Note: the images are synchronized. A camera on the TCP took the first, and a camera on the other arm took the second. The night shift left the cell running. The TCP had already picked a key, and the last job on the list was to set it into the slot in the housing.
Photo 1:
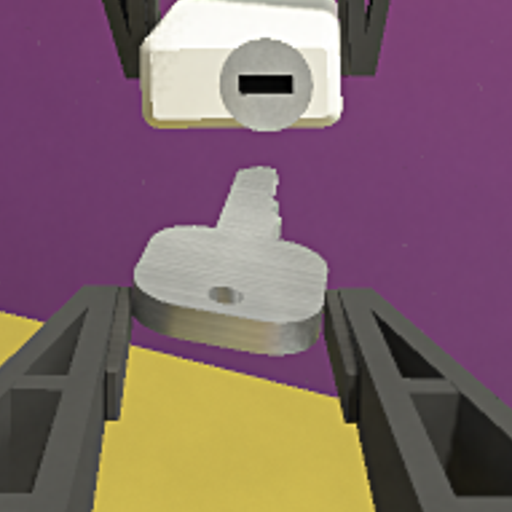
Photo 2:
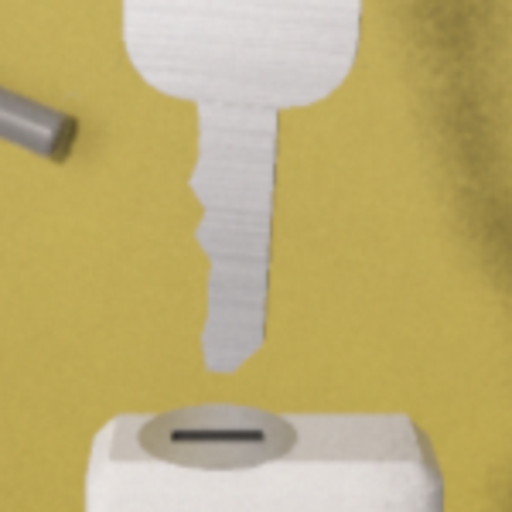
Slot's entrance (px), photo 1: [266, 84]
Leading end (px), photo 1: [266, 176]
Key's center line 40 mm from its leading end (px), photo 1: [225, 302]
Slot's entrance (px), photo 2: [217, 436]
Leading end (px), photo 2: [221, 367]
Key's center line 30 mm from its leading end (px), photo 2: [241, 47]
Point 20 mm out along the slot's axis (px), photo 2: [217, 206]
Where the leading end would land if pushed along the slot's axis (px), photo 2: [221, 379]
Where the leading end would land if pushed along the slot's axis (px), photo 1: [266, 173]
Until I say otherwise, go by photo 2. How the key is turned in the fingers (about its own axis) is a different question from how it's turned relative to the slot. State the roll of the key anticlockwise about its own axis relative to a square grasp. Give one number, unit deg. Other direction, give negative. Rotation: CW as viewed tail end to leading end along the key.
-5.7
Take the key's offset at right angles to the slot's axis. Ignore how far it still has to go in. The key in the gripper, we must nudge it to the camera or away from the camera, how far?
To the camera, 13 mm.
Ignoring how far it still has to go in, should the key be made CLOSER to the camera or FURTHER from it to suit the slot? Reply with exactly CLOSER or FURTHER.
CLOSER
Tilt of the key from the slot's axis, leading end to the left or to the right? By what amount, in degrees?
Left, 3.4°
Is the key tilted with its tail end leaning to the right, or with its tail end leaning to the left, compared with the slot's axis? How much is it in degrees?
Right, 3.4°
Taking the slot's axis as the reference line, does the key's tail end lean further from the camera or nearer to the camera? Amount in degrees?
Further, 2.7°
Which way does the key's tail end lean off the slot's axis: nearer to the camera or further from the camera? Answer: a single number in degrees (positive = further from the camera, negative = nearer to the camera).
+2.7
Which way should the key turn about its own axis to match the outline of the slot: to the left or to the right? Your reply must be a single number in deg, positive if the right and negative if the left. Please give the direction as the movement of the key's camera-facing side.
+8.9
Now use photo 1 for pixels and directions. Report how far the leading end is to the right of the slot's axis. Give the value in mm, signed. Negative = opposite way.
+3
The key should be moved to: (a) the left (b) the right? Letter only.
a
